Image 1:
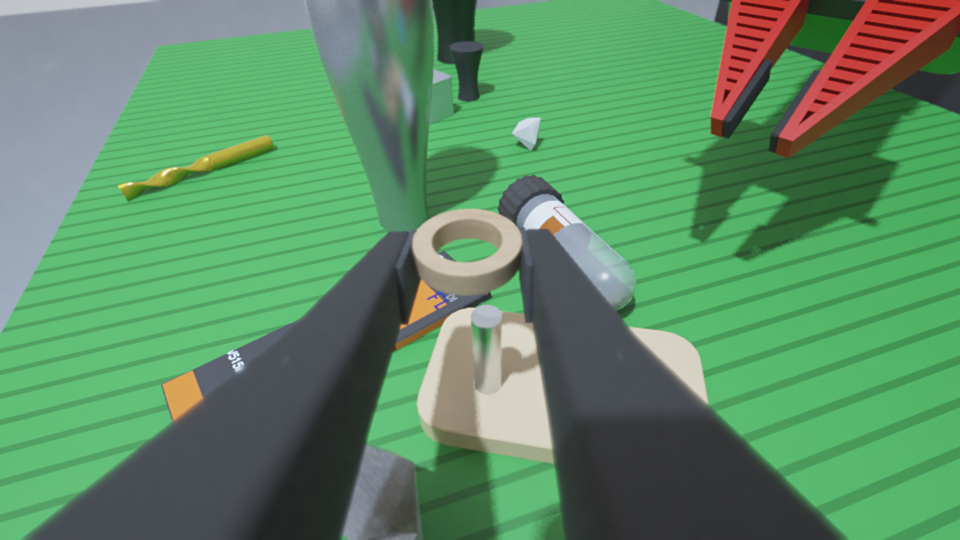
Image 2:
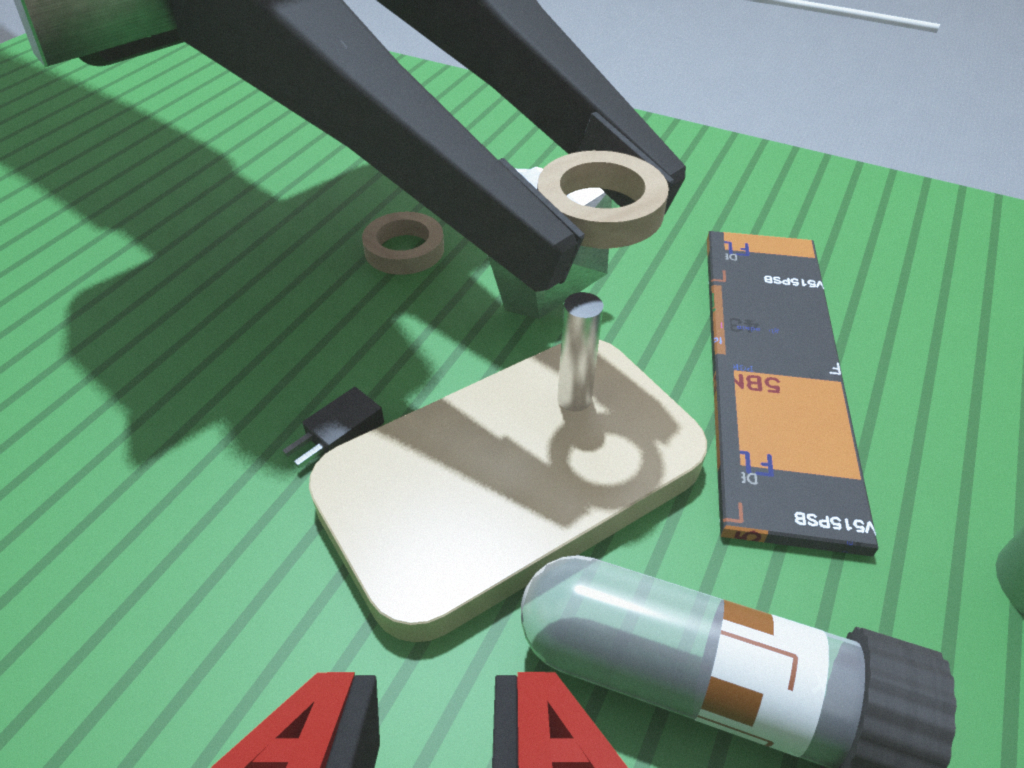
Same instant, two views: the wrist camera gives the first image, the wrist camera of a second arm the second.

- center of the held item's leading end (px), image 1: (468,259)
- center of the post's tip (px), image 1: (486,316)
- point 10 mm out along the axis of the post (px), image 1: (485,290)
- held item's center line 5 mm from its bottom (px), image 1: (467,244)
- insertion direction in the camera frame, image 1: [0.03, 0.75, 0.66]
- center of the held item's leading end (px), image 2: (599,211)
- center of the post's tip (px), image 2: (583,304)
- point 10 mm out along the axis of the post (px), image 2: (587,269)
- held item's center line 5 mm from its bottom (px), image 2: (601,190)
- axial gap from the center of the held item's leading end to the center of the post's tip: 22 mm
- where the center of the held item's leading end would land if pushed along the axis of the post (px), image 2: (590,293)
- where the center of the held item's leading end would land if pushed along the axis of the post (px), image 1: (471,320)

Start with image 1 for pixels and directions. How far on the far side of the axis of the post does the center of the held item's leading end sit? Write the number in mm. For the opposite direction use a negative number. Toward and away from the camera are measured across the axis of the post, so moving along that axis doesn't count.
-1

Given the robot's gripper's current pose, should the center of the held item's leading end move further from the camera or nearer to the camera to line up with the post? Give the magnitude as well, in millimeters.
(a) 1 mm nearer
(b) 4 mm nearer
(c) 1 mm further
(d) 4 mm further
c
